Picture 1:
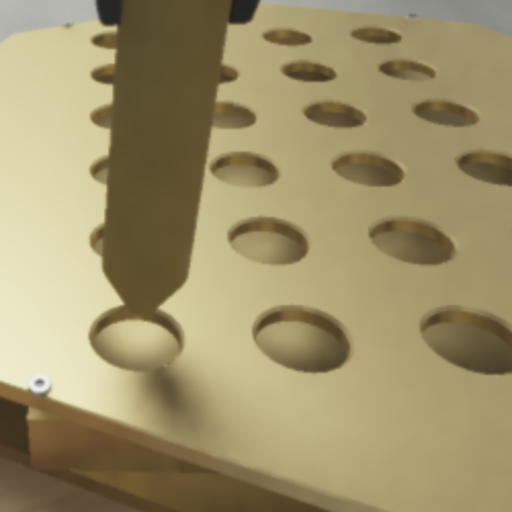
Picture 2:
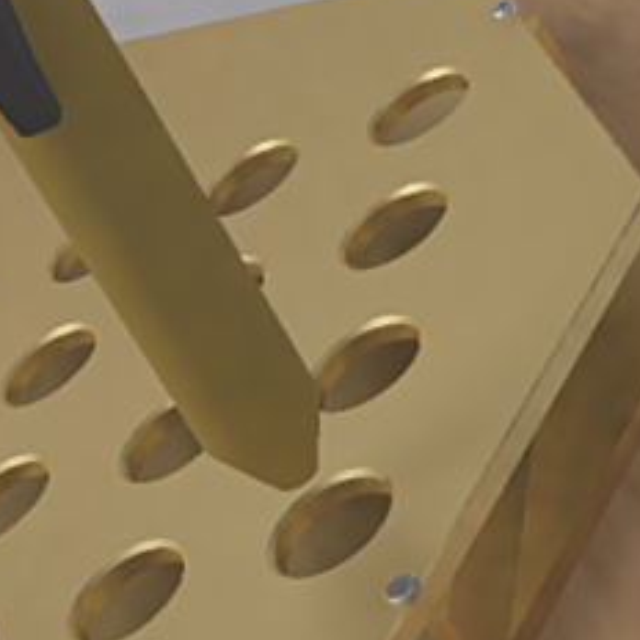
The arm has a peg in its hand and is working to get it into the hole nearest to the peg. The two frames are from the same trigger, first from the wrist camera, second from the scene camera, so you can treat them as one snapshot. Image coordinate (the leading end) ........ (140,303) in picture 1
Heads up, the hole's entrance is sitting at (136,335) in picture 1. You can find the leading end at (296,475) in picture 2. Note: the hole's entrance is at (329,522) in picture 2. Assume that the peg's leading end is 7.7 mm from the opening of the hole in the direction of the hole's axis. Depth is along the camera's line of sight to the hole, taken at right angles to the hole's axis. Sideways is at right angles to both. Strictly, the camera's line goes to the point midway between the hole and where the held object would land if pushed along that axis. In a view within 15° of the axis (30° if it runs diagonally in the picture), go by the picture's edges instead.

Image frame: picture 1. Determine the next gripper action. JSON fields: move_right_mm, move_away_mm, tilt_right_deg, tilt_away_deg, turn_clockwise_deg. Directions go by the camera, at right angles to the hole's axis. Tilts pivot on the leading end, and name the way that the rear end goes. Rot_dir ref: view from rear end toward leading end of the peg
{"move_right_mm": -0.6, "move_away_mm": 0.1, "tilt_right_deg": -3, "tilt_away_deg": 5, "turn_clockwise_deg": 0}
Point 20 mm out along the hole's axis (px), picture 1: (138,247)
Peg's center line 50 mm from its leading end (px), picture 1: (169,49)
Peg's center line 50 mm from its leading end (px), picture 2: (80,123)
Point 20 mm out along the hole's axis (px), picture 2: (237,405)
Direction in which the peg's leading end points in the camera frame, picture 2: [0.40, 0.72, 0.56]
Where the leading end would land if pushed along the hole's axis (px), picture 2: (331,518)
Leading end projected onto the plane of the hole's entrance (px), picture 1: (139,336)
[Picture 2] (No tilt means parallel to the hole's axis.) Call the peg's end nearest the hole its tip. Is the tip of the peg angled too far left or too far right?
Too far left
